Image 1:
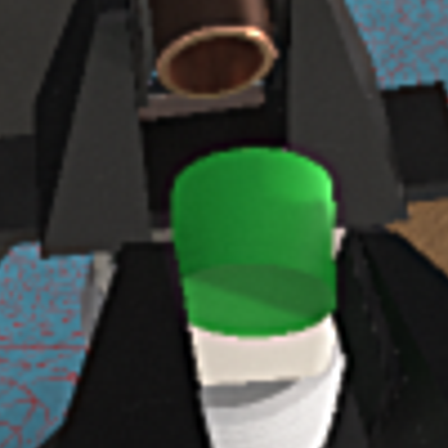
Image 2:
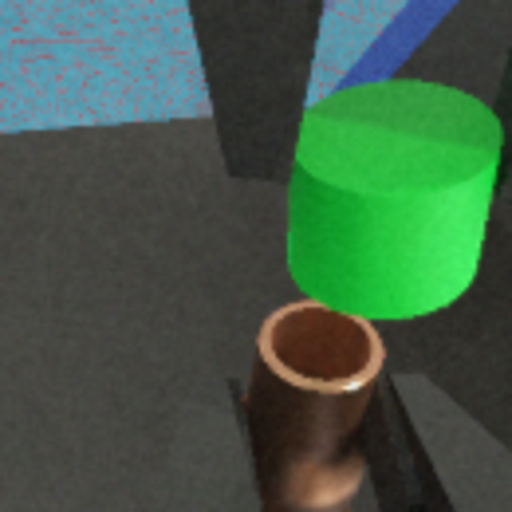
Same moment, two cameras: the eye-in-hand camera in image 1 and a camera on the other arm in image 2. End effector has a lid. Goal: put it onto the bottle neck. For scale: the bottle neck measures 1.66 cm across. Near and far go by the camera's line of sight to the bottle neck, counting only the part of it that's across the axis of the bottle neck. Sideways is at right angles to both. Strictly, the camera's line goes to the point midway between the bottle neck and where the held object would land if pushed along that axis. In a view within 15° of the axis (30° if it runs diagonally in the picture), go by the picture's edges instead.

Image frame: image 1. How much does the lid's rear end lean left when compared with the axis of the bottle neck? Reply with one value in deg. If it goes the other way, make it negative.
7
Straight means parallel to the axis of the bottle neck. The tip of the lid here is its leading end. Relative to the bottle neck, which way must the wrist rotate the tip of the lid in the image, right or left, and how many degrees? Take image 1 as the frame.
Left, 7 degrees
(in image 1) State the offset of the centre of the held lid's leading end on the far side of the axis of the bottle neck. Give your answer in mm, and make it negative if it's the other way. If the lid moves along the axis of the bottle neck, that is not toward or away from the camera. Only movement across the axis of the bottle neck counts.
4
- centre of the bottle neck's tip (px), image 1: (215, 66)
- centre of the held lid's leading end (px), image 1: (251, 191)
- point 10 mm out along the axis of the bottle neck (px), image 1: (223, 123)
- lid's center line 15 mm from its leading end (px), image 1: (250, 286)
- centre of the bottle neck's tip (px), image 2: (320, 343)
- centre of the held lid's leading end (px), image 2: (379, 259)
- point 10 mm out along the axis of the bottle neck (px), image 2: (335, 291)
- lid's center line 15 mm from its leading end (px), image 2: (391, 154)
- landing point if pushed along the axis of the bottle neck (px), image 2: (346, 363)
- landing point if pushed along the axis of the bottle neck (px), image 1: (234, 78)
